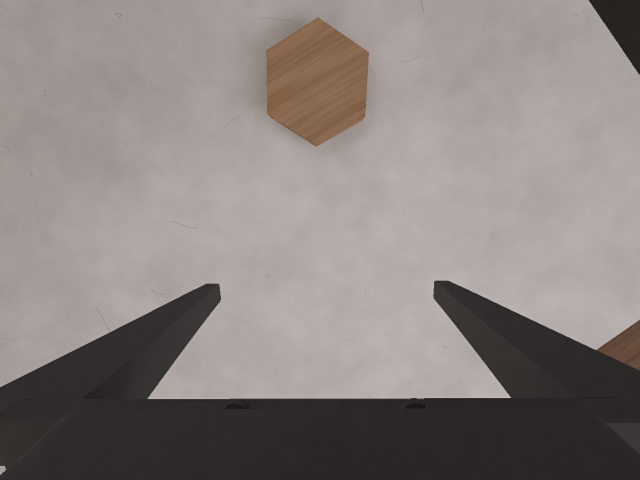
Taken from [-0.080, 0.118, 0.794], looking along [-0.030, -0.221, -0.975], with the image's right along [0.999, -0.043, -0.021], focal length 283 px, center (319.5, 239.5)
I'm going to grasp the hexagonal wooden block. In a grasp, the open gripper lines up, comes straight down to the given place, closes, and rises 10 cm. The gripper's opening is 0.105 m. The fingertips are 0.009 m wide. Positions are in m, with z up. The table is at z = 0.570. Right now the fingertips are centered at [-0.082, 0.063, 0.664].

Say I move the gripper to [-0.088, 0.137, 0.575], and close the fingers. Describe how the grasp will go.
A finger catches its edge, and pushes it aside.
